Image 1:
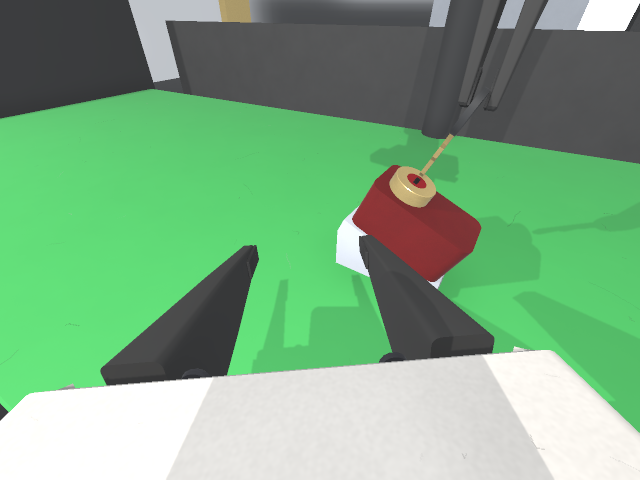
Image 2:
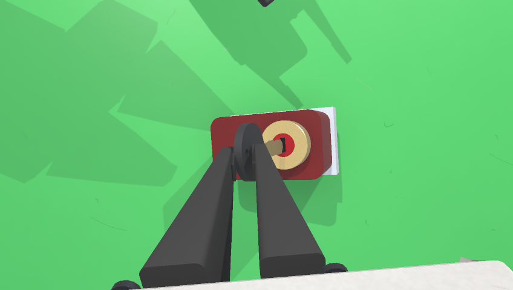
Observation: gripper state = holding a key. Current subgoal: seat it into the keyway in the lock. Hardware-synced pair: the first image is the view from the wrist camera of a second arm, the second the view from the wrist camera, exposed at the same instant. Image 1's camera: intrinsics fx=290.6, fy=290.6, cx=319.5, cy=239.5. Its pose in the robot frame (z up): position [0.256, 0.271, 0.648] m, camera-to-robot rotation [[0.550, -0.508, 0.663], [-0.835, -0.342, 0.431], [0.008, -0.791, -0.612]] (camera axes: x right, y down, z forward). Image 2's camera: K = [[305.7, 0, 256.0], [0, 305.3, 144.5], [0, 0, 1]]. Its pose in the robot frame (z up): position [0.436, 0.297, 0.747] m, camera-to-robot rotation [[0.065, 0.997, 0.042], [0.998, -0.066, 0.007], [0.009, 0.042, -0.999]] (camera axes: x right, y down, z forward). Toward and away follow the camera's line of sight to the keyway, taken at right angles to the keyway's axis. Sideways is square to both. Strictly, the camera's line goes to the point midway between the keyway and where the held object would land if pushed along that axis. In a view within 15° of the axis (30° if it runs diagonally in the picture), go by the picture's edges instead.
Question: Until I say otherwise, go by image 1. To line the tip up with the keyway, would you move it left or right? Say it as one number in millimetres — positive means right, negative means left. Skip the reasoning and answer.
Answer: 0.1
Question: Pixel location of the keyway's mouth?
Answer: (416, 180)
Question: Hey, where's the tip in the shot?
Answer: (421, 174)
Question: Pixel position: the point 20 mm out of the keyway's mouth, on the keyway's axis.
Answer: (434, 157)
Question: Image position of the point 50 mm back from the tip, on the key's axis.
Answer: (475, 105)
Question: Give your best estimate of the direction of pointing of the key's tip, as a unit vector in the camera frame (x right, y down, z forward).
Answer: [-0.33, 0.60, 0.73]
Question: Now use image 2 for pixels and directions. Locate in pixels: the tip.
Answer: (280, 145)
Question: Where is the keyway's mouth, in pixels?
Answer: (282, 145)
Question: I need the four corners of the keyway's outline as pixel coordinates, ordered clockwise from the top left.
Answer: (280, 137), (284, 137), (285, 152), (280, 152)
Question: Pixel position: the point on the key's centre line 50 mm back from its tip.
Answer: (246, 153)
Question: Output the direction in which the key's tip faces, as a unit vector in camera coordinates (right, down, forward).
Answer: [0.38, -0.06, 0.92]
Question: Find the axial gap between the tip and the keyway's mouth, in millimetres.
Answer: 5.4 mm
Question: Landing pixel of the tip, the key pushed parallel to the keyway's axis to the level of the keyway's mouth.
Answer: (283, 145)
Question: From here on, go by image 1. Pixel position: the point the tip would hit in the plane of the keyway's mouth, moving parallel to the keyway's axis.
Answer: (416, 180)
